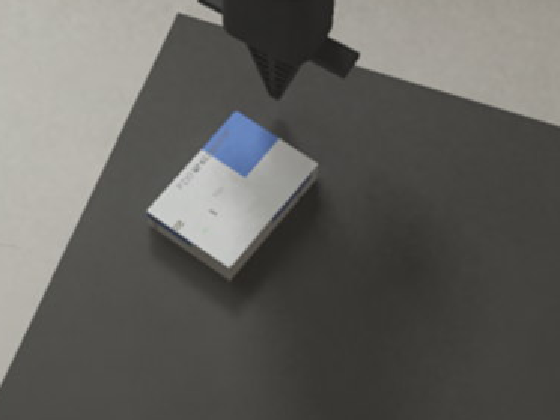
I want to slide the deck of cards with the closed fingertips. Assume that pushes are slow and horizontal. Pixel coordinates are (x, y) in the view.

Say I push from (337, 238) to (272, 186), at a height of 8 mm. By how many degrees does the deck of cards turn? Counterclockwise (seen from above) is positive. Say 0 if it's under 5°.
16
